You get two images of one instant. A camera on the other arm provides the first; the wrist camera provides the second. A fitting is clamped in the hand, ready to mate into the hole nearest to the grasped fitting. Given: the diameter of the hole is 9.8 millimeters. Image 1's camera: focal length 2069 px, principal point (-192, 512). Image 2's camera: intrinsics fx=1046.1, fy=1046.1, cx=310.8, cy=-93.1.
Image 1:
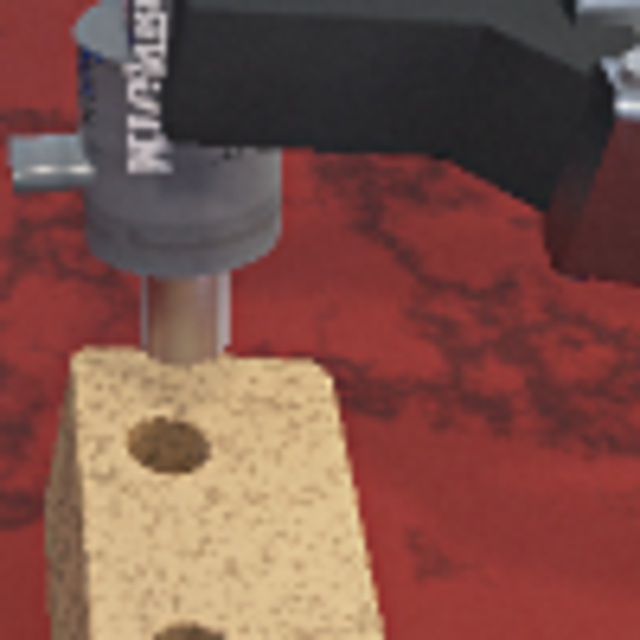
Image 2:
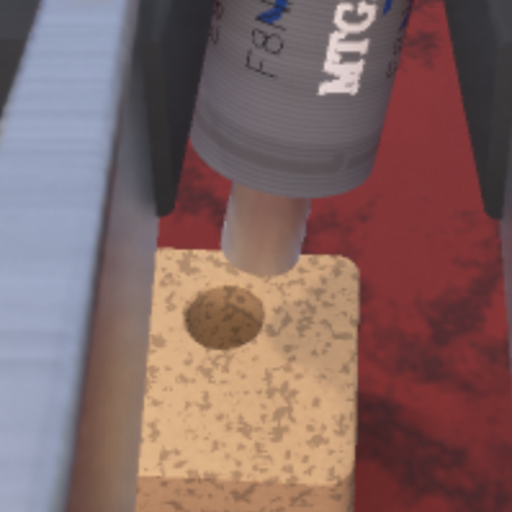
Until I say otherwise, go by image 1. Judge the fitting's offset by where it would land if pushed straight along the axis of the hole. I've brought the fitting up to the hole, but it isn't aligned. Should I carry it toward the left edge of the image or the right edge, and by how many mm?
The right edge, 0.9 mm
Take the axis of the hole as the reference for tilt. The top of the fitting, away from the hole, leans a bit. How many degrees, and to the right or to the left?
12° to the left
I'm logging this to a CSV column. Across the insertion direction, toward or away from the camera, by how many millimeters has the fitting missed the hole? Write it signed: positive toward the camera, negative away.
-4.6
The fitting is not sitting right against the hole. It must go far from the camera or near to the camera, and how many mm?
Near to the camera, by 4.6 mm.
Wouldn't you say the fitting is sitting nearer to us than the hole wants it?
No
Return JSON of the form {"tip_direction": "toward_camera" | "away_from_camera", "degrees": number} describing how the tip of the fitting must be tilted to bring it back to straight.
{"tip_direction": "away_from_camera", "degrees": 8}
